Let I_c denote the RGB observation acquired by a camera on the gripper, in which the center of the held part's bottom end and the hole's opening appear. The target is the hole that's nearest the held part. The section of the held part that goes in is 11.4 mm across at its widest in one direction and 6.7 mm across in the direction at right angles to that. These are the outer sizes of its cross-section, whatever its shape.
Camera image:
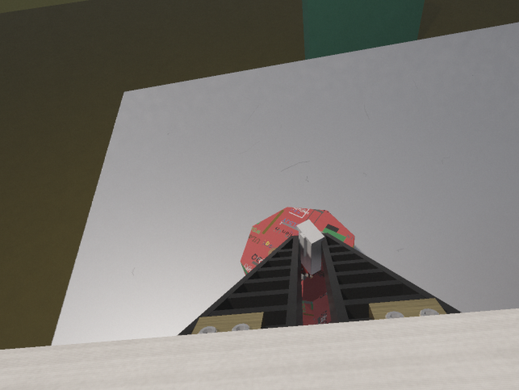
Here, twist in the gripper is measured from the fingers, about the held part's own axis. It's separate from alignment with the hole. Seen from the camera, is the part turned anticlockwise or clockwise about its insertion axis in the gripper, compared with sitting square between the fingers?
Anticlockwise
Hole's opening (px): (305, 269)
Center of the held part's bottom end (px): (310, 265)
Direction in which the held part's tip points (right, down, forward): [0.03, 0.69, 0.73]
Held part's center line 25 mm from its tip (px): (310, 235)
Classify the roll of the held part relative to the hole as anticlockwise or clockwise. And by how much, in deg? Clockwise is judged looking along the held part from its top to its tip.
Clockwise, 25°
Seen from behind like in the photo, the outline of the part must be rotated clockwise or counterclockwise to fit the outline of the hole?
counterclockwise
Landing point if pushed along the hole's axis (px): (310, 269)
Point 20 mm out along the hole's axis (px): (303, 247)
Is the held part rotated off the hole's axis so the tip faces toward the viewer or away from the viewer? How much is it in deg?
Toward, 1°
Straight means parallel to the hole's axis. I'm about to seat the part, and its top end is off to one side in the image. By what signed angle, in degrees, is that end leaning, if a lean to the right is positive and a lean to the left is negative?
3°
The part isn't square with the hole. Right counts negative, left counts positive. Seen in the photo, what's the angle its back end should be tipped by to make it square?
3°
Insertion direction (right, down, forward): [0.08, 0.67, 0.73]
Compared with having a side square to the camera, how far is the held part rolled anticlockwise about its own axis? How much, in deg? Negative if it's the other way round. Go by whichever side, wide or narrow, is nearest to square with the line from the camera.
34
